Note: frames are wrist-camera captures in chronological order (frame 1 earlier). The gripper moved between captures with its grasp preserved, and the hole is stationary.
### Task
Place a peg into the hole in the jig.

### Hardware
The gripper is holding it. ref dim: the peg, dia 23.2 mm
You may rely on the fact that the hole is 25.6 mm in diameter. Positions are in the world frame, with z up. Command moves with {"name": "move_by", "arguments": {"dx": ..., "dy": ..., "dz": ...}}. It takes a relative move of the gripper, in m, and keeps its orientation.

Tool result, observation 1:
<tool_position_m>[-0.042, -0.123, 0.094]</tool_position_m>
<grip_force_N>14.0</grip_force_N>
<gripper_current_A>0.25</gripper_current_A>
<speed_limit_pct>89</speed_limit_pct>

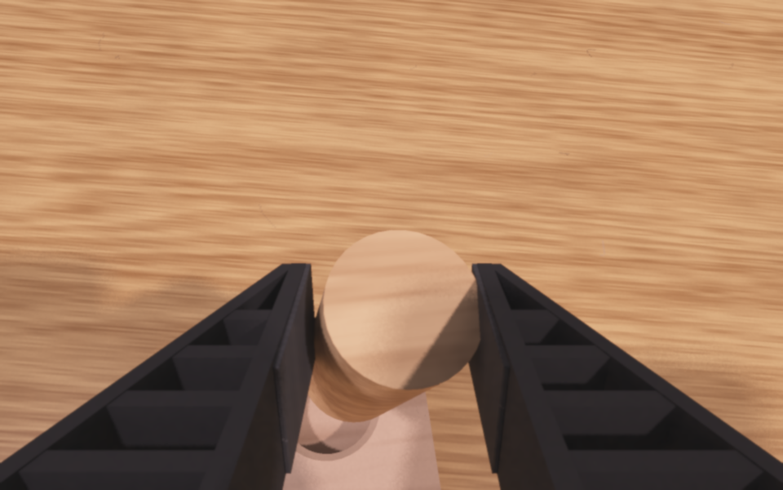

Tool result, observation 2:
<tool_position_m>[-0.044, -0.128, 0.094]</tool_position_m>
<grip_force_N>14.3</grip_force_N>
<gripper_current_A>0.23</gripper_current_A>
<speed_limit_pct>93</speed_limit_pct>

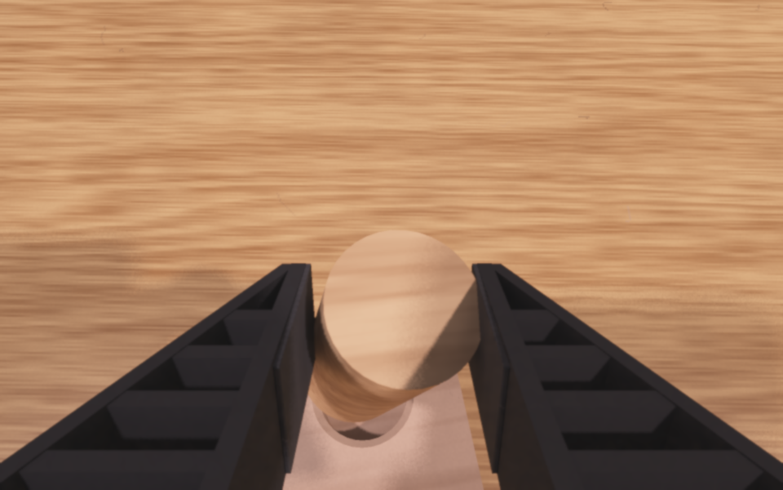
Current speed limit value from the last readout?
93%
